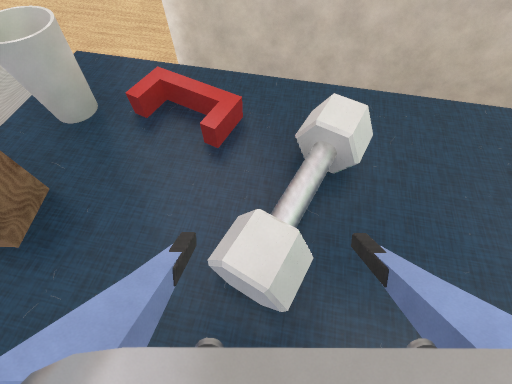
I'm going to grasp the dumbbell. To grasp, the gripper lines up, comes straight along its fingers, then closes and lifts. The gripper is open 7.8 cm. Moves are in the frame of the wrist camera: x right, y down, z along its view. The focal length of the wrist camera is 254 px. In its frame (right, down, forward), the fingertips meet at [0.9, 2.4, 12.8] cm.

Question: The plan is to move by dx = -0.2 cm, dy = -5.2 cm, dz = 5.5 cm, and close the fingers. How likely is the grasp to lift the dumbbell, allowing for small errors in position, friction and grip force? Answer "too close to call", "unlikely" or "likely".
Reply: unlikely

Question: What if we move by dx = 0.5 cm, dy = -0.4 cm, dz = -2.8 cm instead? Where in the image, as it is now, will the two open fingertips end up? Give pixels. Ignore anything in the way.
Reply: [191, 242] and [389, 243]

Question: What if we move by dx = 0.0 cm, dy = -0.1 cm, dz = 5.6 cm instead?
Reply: [214, 222] and [322, 223]

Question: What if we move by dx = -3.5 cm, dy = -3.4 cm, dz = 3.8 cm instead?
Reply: [156, 175] and [276, 176]

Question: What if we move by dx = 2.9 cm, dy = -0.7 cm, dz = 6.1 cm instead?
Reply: [254, 214] and [358, 215]
